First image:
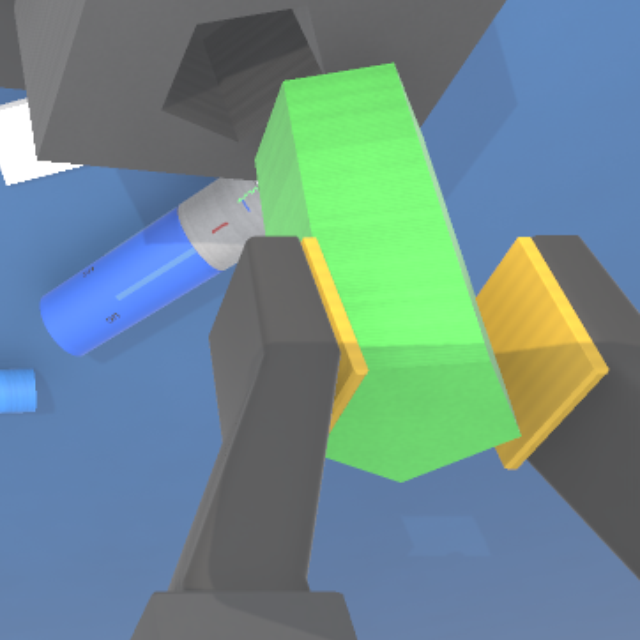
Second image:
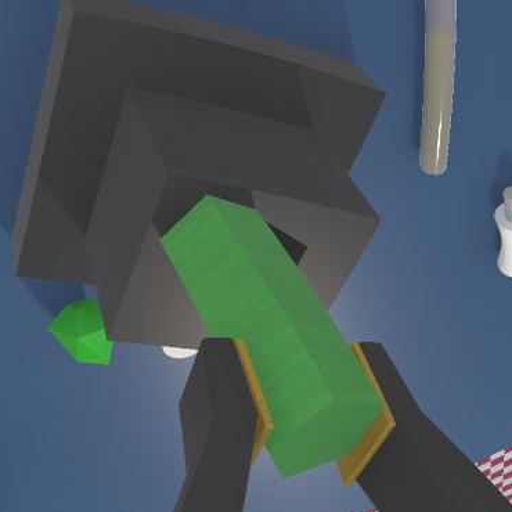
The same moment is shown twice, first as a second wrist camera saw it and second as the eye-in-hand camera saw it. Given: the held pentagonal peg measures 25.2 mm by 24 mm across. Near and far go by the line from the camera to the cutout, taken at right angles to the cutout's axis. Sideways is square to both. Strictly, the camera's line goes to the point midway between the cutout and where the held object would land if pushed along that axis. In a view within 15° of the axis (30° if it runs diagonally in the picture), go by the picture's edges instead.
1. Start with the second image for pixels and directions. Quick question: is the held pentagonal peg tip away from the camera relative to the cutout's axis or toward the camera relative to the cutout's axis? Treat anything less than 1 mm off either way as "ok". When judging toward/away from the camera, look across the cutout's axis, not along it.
Toward
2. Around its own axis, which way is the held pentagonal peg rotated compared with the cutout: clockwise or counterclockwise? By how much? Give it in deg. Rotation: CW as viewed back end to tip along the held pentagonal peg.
Counterclockwise, 7°
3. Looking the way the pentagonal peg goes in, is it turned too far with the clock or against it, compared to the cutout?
Against it
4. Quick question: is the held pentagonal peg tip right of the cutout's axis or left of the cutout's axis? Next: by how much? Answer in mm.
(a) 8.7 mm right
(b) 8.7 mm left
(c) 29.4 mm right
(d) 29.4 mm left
b
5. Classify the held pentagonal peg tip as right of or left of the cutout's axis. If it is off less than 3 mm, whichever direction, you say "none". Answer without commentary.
Left
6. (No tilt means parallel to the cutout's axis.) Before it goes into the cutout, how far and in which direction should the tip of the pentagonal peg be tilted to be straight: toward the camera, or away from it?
6° away from the camera
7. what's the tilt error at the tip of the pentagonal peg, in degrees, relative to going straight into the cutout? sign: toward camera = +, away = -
+6°
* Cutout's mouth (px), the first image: (245, 75)
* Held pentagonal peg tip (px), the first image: (336, 128)
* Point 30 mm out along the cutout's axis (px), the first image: (297, 209)
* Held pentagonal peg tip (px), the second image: (209, 237)
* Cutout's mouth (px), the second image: (260, 263)
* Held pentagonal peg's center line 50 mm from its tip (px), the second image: (306, 403)
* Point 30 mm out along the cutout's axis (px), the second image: (298, 349)
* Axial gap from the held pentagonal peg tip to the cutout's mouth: 2.0 mm
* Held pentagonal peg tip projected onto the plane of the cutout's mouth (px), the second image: (207, 232)
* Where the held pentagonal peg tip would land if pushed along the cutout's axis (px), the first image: (333, 120)
